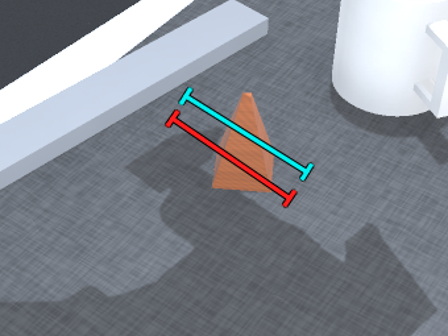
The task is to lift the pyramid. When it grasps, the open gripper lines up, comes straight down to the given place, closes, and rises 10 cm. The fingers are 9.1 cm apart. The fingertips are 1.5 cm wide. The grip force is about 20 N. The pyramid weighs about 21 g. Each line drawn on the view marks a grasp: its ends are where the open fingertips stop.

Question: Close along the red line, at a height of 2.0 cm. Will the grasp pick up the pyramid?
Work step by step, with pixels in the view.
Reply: Open fingertips: (172, 118) and (289, 198)
Way in: clear.
The fingers overlap it by 2.7 cm from their tips.
They meet a corner or a slope.
That's too steep for friction to hold.
Answer: No.
